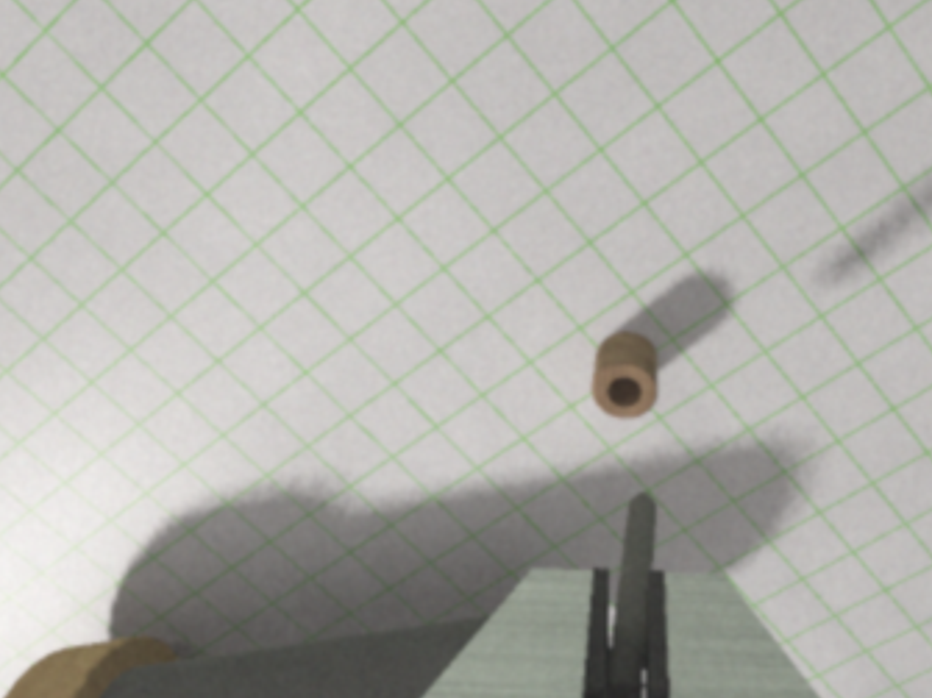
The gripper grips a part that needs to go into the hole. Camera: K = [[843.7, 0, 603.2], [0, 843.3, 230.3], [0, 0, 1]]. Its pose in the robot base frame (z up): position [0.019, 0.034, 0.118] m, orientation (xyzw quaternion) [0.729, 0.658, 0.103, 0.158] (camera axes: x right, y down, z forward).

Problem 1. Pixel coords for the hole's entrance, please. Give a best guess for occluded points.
(624, 392)
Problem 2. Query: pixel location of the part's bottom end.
(643, 496)
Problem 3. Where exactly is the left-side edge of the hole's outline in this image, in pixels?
(606, 391)
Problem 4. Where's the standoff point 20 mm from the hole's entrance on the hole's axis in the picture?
(619, 477)
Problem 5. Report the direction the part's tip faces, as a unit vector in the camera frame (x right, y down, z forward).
[0.11, -0.34, 0.93]
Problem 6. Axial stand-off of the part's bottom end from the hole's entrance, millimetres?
11.6 mm
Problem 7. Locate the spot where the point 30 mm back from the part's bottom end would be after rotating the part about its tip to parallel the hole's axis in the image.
(639, 680)
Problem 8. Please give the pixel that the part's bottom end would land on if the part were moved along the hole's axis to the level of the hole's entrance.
(644, 446)
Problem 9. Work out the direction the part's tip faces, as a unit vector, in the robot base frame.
[0.03, 0.05, -1.00]
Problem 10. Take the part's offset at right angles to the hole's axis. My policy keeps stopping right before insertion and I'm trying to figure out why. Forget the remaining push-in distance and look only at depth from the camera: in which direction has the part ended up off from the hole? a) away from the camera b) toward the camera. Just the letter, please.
a
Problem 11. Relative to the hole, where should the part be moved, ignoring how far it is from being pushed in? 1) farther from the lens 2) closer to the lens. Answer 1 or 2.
2
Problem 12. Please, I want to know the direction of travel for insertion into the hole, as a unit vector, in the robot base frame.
[0.00, 0.00, -1.00]
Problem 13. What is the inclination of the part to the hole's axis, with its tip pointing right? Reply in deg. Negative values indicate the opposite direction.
3
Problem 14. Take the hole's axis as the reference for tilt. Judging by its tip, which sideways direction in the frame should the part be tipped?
Left
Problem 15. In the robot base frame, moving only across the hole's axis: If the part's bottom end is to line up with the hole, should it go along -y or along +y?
-y
